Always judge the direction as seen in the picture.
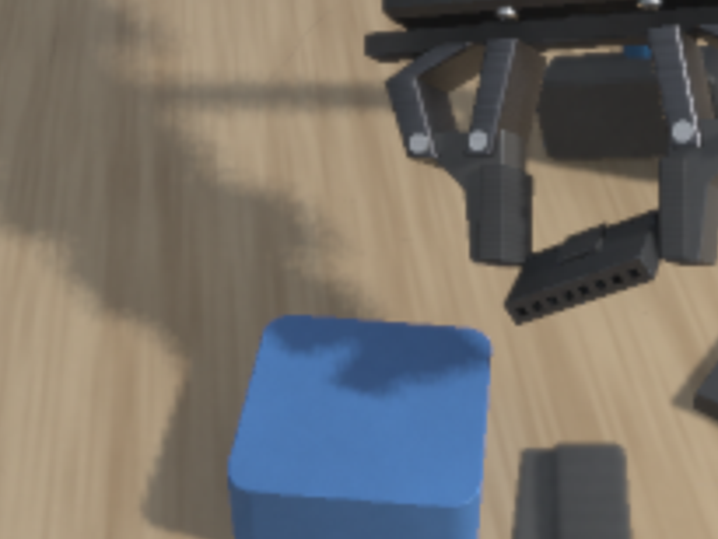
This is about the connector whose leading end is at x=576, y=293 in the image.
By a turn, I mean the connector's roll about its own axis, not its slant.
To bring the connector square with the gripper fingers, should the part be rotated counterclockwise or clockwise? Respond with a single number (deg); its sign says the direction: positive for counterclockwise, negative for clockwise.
-20
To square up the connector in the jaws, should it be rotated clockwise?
yes
